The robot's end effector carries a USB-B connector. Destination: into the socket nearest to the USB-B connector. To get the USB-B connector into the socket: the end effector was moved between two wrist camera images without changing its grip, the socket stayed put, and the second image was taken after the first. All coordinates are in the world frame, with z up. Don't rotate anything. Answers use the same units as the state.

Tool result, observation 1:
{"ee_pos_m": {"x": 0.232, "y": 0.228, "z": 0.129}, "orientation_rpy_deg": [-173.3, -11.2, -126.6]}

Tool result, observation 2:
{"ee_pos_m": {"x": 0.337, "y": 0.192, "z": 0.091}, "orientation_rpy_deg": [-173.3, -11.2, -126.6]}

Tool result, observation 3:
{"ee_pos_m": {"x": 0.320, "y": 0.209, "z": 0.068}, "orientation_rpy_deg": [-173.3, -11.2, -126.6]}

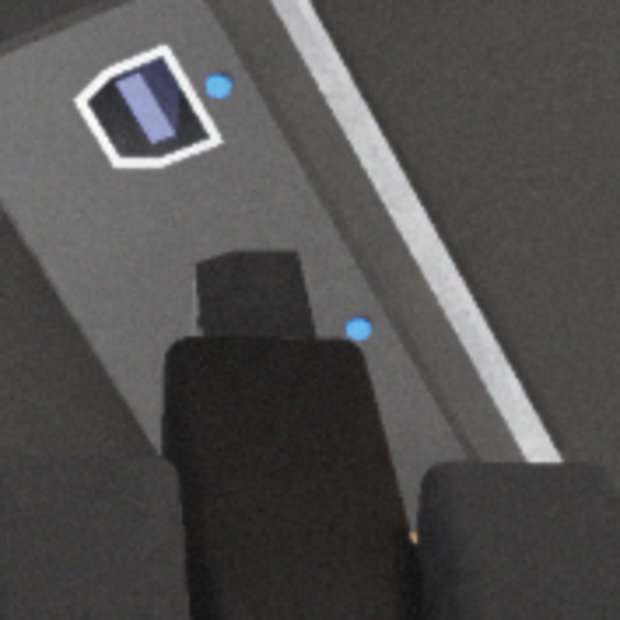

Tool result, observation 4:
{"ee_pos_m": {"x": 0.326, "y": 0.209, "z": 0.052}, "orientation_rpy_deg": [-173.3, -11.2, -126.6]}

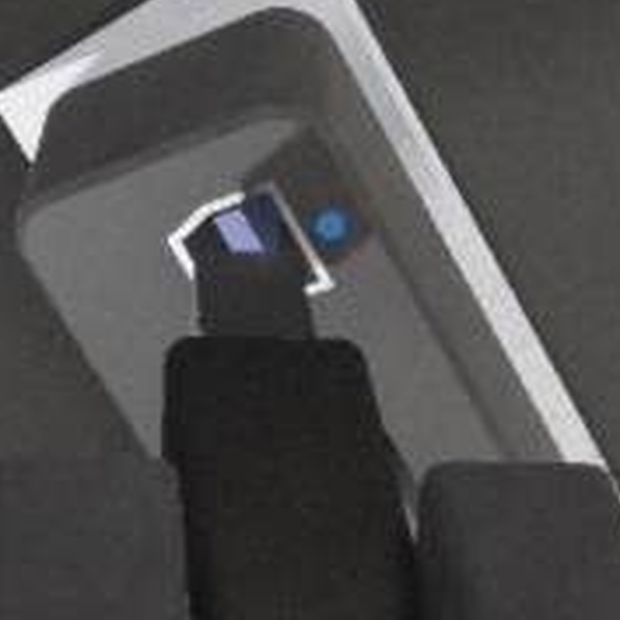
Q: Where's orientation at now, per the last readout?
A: [-173.3, -11.2, -126.6]

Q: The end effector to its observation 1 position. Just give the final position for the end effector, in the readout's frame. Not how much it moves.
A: {"x": 0.232, "y": 0.228, "z": 0.129}

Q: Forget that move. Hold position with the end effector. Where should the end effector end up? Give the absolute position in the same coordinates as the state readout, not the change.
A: {"x": 0.326, "y": 0.209, "z": 0.052}
